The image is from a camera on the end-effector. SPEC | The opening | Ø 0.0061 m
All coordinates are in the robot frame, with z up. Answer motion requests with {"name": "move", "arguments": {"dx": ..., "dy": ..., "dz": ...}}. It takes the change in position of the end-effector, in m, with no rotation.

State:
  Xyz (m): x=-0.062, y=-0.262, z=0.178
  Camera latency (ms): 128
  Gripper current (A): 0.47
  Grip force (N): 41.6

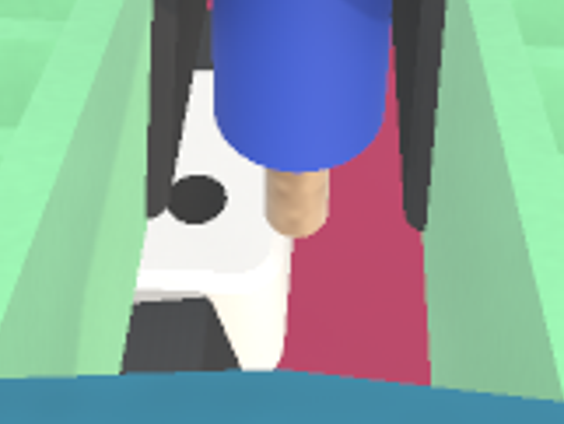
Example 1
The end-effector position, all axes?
x=-0.062, y=-0.262, z=0.178

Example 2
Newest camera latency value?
128 ms
